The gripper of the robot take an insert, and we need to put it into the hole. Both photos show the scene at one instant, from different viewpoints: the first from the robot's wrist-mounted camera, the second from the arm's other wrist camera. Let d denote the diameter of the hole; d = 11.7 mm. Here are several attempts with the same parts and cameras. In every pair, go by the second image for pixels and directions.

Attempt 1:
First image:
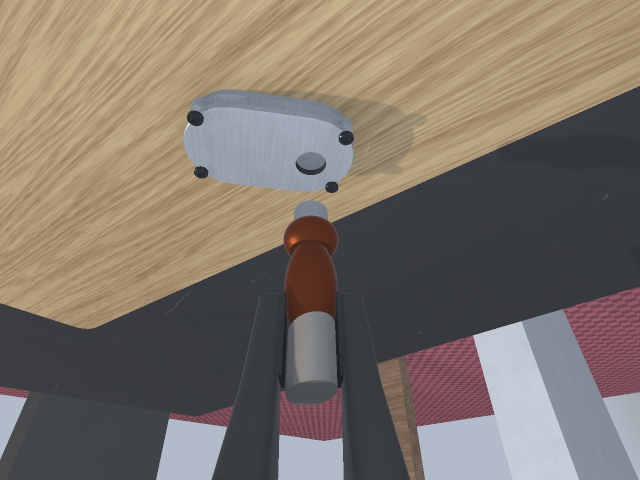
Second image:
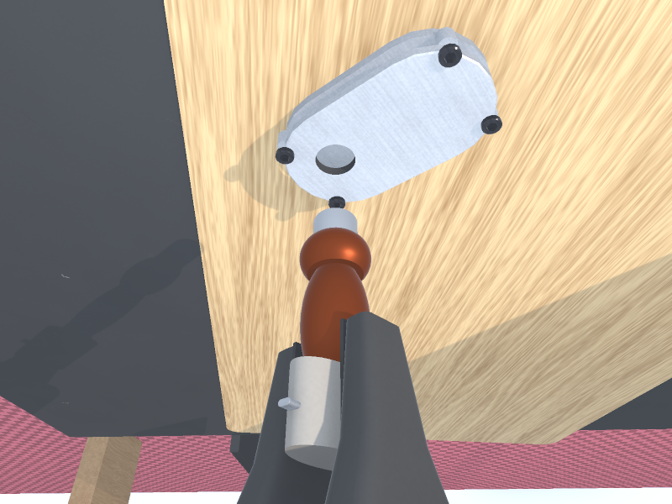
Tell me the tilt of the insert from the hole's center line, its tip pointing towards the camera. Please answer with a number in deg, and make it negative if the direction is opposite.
0
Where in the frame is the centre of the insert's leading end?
(335, 221)
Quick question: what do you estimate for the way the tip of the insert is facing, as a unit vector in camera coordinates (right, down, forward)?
[0.00, -0.80, 0.60]

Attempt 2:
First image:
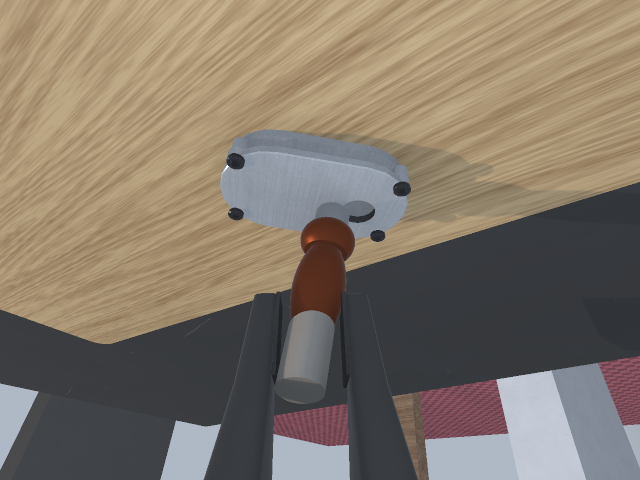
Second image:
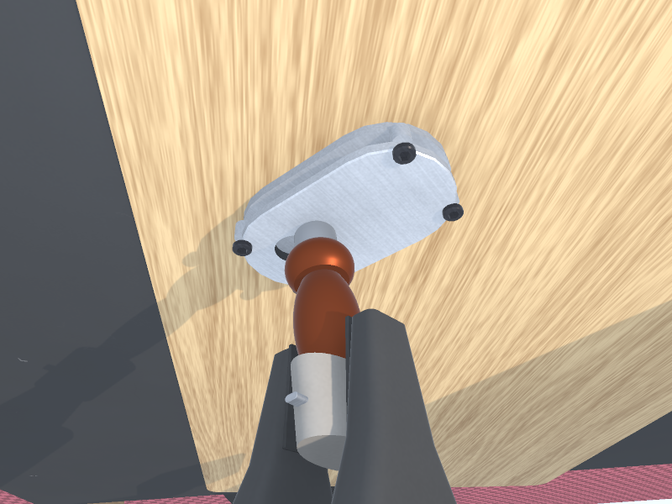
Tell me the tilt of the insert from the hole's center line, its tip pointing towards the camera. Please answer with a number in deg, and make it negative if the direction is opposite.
-4
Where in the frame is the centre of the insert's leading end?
(314, 235)
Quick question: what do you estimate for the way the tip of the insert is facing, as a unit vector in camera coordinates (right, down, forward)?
[-0.13, -0.72, 0.69]

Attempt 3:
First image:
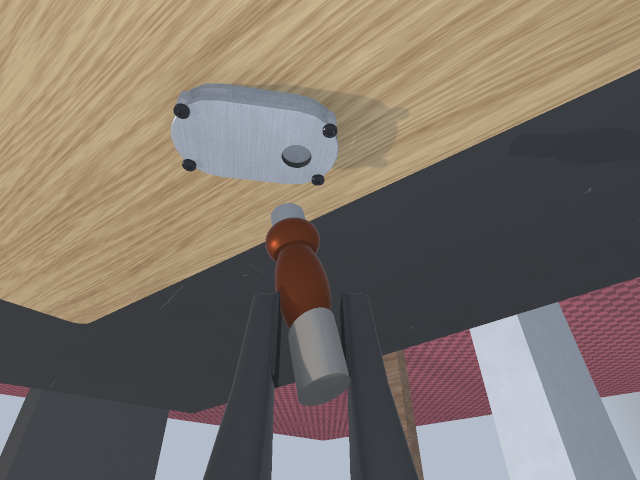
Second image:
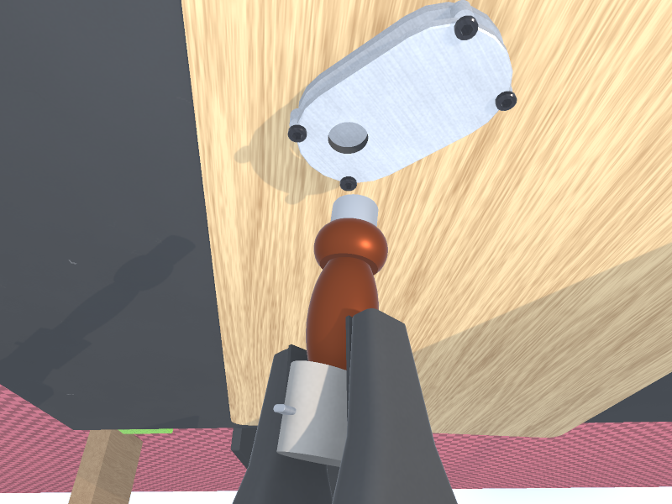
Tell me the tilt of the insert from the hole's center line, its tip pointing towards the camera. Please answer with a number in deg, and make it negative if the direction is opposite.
9
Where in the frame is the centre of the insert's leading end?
(355, 206)
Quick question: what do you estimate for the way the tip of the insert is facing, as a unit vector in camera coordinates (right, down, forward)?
[0.12, -0.88, 0.46]
